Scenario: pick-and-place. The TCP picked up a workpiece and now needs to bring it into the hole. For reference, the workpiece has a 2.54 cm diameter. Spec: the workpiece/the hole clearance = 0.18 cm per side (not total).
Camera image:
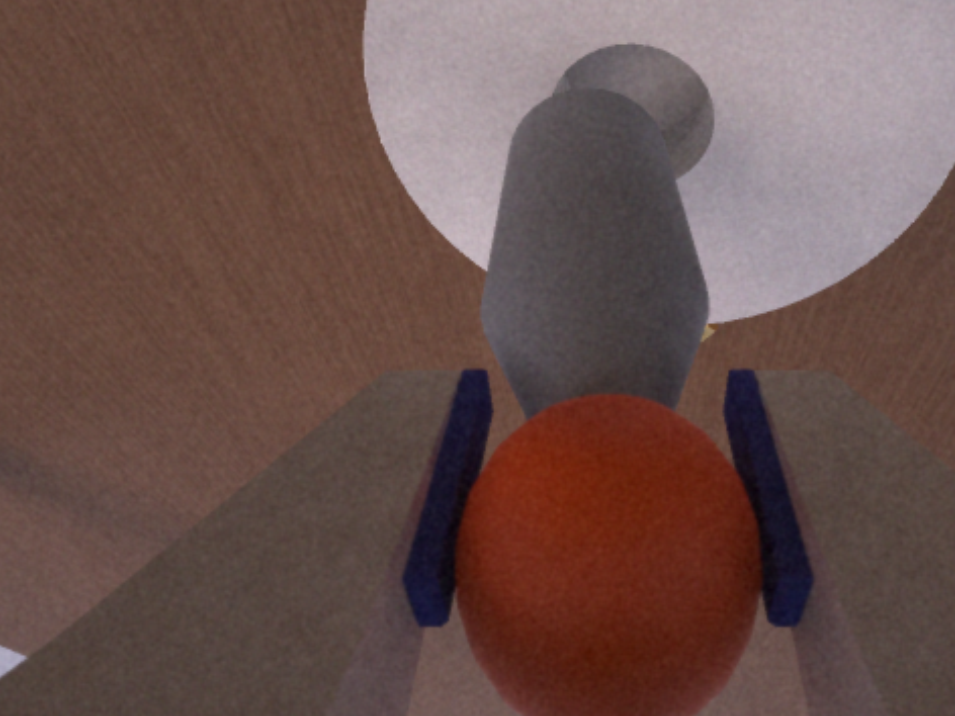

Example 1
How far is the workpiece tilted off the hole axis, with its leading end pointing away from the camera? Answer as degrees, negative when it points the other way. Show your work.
Leading end at x=588, y=162
50 mm back along its center line: x=601, y=424
If it were straight, that would be at x=528, y=450
The difference has a component of 30.2 px nearer to the camera
At about 5.46 px/mm, that's 30.2 / 5.46 = 5.5 mm
Its back end leans asin(5.5 / 50) = 6° that way, so its leading end points further from the camera
=> 6
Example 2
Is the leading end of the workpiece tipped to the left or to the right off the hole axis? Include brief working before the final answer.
Leading end at x=588, y=162
50 mm back along its center line: x=601, y=424
If it were straight, that would be at x=528, y=450
The difference has a component of 68.4 px to the right
At about 10.58 px/mm, that's 68.4 / 10.58 = 6.5 mm
Its back end leans asin(6.5 / 50) = 7° that way, so its leading end points to the left
=> Left
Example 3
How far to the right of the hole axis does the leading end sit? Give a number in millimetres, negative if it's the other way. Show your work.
Leading end at x=588, y=162, hole at x=630, y=123
Gap along the axis ≈ 11.9 mm
Pushed straight in, it lands at x=595, y=124
Its miss has a component of 34.4 px to the left
Scale that way ≈ 5.67 px/mm
Offset = 34.4 / 5.67 = 6.1 mm
=> -6.1
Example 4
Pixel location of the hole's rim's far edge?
x=618, y=188
